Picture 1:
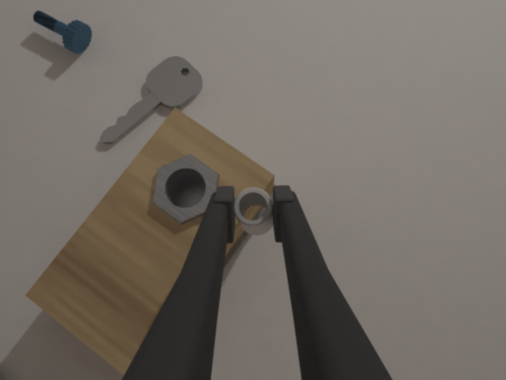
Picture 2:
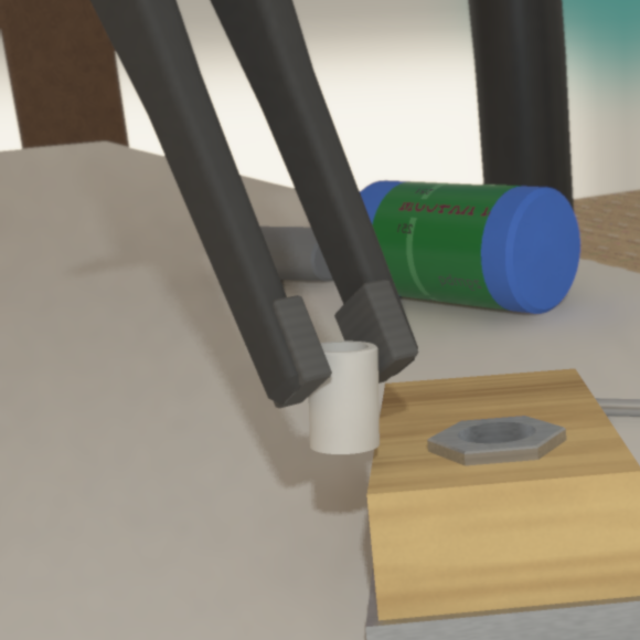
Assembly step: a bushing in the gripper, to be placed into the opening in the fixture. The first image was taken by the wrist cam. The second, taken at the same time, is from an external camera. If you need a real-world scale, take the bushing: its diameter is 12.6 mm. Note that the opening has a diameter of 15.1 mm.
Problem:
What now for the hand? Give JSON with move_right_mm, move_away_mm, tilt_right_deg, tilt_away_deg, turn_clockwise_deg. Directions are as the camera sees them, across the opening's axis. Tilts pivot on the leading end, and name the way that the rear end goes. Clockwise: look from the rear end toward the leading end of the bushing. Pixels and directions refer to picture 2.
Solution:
{"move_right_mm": 28.4, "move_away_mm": 5.3, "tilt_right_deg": -4, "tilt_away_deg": 0, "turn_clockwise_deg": 0}
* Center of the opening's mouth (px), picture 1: [185, 187]
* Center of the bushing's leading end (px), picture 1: [257, 218]
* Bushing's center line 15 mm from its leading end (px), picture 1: [253, 208]
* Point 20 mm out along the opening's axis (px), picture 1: [175, 173]
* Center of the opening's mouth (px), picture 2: [496, 432]
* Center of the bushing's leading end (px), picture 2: [344, 445]
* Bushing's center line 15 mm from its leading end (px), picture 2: [342, 364]
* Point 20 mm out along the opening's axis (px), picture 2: [489, 329]
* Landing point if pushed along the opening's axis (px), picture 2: [345, 453]
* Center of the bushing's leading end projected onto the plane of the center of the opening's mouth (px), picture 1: [257, 218]
